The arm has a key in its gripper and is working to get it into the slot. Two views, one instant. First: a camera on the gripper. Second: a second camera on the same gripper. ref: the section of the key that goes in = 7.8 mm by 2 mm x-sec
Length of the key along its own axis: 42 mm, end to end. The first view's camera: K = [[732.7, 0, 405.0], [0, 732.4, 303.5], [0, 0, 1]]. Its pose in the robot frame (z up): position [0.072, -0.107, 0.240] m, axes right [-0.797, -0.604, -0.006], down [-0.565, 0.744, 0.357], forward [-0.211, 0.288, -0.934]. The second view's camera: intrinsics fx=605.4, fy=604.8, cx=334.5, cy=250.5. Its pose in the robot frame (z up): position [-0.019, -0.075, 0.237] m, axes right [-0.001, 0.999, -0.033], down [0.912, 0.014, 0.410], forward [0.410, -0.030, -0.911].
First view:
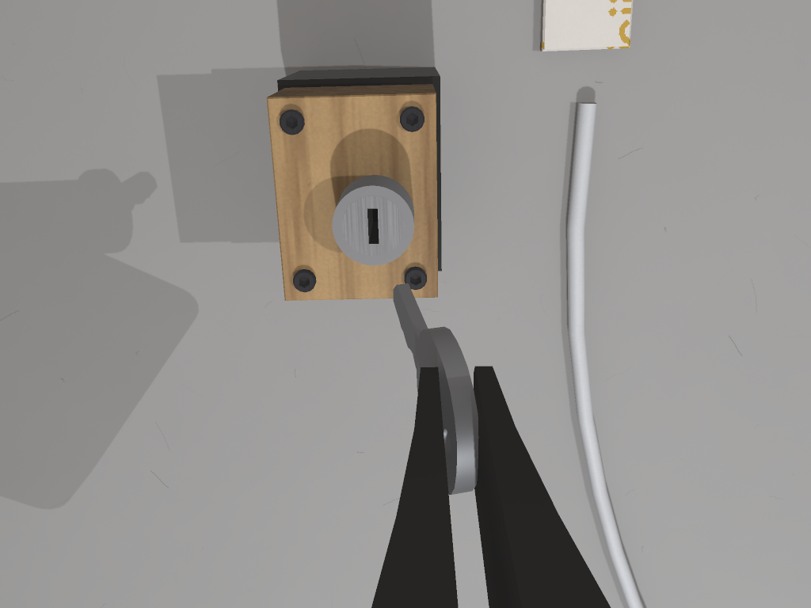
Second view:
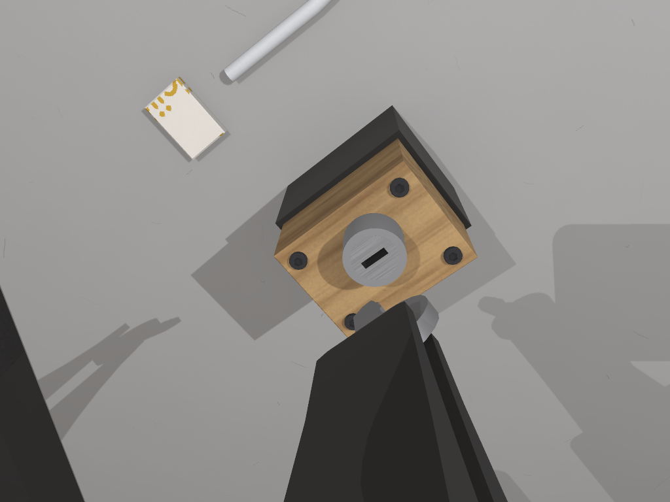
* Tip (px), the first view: [398, 294]
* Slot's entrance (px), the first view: [373, 226]
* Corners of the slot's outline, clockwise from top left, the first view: [367, 208], [377, 208], [378, 243], [368, 243]
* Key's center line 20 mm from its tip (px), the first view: [426, 363]
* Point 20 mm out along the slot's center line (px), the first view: [368, 252]
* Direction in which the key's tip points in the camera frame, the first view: [-0.22, -0.54, 0.82]
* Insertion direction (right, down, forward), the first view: [0.01, -0.36, 0.93]
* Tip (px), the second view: [369, 307]
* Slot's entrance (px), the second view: [374, 258]
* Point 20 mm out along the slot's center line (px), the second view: [376, 291]
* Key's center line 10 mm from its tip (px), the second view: [372, 317]
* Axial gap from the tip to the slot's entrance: 39 mm
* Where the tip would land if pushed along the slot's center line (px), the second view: [366, 238]
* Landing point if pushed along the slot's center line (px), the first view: [401, 234]
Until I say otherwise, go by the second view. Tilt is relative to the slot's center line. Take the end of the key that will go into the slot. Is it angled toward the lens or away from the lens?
Away from the lens
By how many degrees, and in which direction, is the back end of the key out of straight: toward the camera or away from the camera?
18°, toward the camera
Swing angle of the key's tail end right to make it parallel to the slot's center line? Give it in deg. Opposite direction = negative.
-3
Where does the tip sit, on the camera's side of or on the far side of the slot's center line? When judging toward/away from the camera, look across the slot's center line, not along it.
Camera's side
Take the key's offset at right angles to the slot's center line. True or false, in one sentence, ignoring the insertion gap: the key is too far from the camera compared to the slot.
False, it is not too far from the camera.
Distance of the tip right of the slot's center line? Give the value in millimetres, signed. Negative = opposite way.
-2
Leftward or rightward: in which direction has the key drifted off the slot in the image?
Leftward
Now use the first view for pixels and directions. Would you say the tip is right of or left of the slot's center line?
Right
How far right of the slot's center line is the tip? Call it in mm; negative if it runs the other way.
6
